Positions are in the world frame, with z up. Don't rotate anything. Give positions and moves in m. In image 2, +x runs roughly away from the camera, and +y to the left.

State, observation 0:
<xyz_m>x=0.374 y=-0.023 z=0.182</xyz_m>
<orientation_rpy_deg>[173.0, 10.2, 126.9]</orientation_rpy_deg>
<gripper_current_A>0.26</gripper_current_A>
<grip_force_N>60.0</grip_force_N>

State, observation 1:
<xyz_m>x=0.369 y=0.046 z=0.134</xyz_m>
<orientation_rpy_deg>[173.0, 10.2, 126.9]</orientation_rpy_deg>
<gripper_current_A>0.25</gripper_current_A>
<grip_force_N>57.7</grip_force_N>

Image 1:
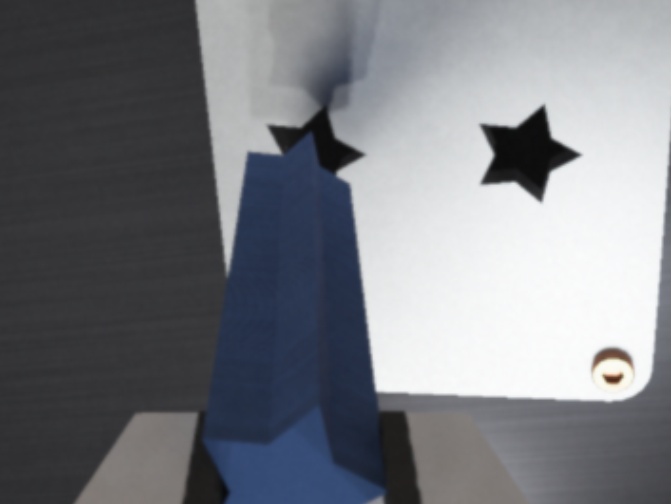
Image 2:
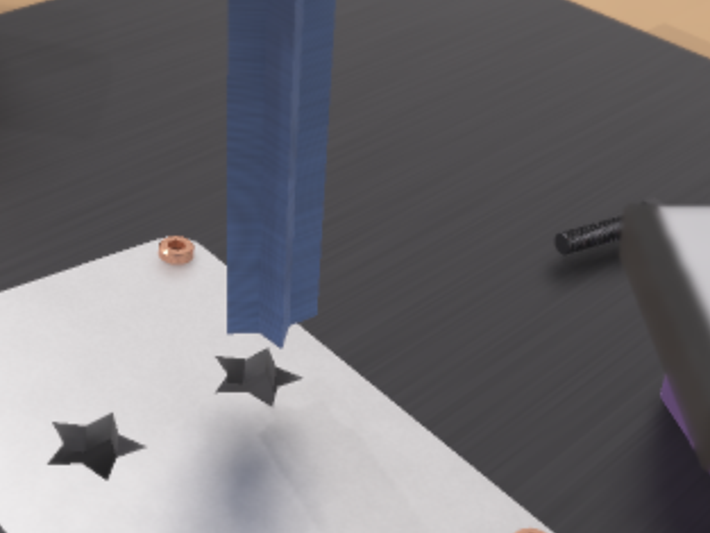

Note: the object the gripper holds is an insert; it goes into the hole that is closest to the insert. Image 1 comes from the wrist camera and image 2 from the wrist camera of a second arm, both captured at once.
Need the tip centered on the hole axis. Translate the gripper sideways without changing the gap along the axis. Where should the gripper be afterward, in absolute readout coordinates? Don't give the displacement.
x=0.370 y=0.047 z=0.134
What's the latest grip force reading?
57.7 N
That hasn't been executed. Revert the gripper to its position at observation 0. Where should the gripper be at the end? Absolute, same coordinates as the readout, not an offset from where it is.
x=0.374 y=-0.023 z=0.182
